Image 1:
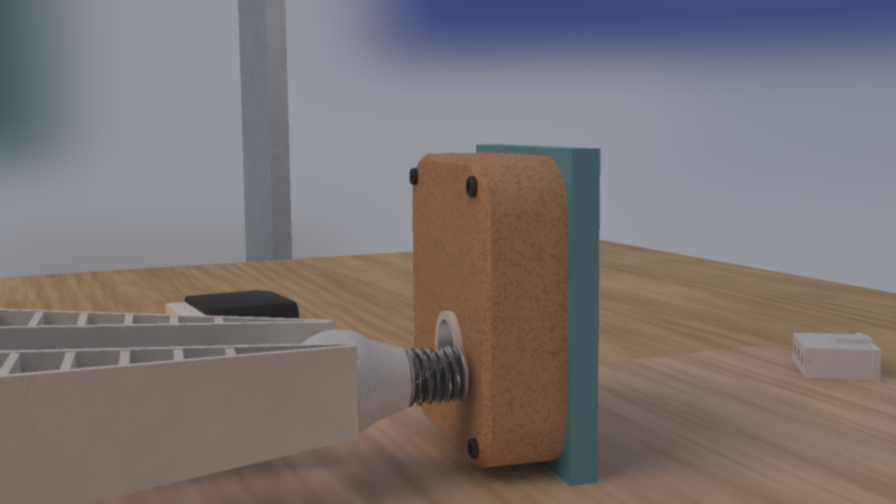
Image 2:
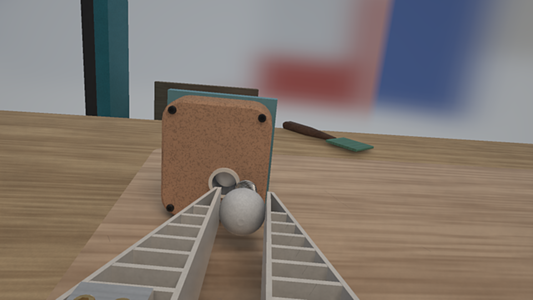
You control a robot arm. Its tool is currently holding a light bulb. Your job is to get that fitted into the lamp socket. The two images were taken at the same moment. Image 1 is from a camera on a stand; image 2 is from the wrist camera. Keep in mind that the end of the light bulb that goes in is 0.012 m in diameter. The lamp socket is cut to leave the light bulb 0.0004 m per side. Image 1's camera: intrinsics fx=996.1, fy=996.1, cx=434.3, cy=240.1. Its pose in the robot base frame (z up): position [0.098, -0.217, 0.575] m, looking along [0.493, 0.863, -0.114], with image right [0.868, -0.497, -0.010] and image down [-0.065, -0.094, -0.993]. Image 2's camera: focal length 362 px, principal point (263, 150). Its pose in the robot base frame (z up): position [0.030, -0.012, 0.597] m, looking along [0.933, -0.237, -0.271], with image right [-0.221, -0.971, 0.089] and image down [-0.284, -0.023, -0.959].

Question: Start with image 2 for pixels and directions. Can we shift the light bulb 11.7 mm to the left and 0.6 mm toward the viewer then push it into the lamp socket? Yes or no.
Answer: Yes. It's already straight, so go ahead.
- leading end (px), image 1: (460, 373)
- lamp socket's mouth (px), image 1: (445, 349)
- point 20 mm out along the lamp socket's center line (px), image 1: (353, 355)
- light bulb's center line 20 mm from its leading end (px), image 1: (364, 381)
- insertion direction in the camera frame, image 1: [0.96, -0.04, 0.27]
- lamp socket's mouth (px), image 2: (224, 183)
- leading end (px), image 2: (245, 190)
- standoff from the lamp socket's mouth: 0.2 mm
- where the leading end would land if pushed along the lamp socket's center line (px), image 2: (245, 190)
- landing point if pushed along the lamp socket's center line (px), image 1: (461, 373)
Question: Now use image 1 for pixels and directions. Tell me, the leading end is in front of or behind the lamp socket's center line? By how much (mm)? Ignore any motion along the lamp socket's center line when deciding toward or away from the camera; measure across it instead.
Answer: in front, 10.5 mm
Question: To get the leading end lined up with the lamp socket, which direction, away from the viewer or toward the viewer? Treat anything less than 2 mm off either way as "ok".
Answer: away
